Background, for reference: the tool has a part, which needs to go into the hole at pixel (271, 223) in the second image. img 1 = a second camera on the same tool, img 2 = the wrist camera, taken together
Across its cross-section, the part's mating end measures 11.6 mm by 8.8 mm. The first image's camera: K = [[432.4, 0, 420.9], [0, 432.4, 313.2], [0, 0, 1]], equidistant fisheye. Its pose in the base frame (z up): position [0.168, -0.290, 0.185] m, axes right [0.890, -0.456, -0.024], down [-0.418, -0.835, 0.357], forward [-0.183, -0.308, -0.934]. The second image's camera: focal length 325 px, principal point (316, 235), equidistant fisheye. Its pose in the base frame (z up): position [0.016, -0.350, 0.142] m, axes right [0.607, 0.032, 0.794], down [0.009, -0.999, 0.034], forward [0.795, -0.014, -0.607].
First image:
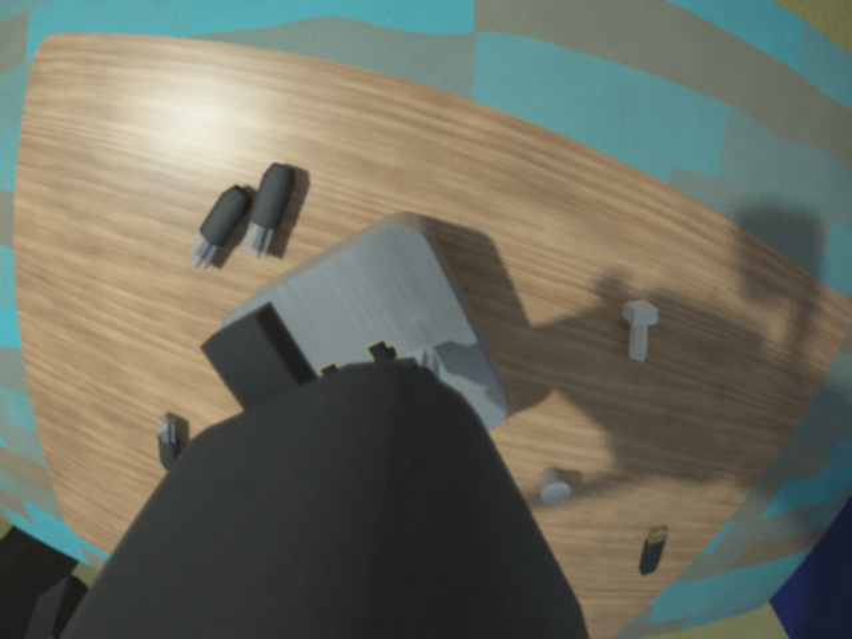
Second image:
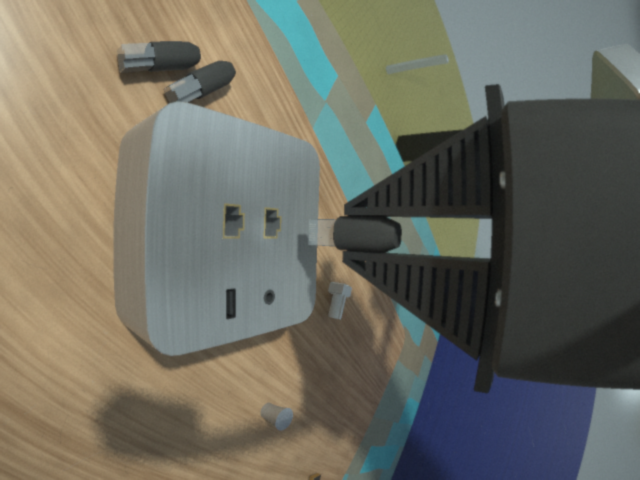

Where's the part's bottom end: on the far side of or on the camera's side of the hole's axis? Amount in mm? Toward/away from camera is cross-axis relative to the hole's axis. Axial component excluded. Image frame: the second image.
Far side, 15 mm
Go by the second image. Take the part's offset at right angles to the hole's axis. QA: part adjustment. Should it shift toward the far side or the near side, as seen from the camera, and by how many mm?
Near side, 15 mm
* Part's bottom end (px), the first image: (422, 363)
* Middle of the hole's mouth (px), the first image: (383, 357)
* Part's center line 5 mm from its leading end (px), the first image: (421, 370)
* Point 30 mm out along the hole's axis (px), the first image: (373, 399)
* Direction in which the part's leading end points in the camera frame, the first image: [0.02, -0.36, 0.93]
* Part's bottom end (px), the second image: (313, 232)
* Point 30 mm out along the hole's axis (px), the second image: (325, 223)
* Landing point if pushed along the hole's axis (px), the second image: (293, 231)
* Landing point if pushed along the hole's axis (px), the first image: (422, 348)
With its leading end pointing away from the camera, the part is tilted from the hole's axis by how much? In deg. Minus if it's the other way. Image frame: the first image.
0
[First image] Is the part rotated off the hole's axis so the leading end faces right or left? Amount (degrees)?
0°
